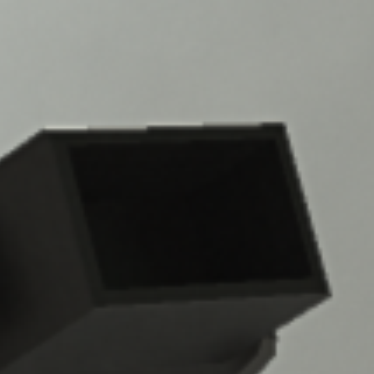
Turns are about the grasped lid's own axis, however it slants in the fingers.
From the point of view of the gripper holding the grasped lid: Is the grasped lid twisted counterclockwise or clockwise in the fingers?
Clockwise
